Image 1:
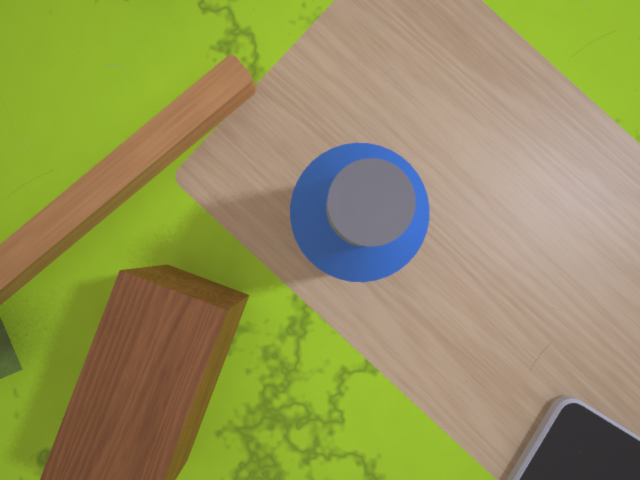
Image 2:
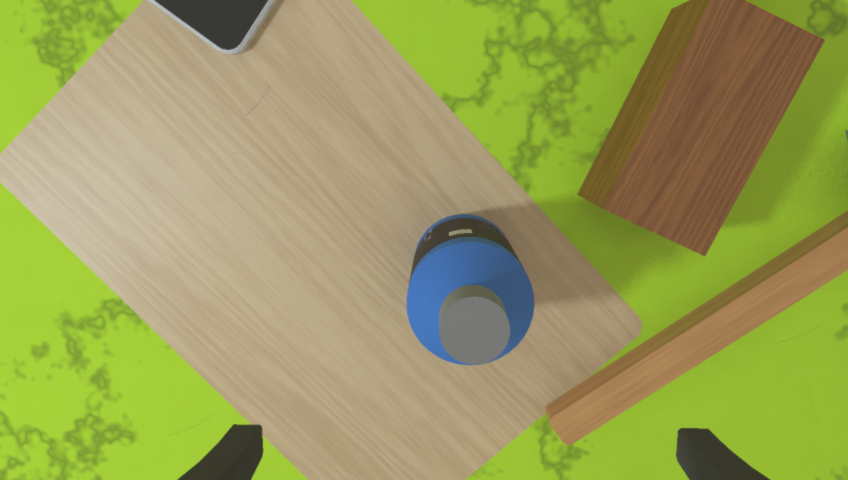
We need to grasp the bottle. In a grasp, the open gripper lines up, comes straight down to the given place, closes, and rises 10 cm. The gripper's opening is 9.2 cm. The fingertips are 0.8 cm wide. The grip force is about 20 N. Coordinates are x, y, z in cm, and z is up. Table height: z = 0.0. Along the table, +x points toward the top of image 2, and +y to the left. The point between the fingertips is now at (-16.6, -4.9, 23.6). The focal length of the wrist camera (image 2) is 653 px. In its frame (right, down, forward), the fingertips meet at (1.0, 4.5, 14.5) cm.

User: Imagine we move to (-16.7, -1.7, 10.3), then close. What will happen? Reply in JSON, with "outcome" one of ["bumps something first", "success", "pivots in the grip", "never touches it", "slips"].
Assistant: {"outcome": "bumps something first"}

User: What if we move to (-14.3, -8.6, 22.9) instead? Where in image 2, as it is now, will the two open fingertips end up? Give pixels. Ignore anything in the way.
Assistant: (427, 332) and (838, 334)

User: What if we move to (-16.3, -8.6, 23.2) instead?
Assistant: (426, 422) and (835, 425)

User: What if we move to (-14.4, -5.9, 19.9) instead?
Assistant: (329, 298) and (669, 299)

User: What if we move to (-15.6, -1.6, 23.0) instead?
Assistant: (122, 388) and (522, 391)
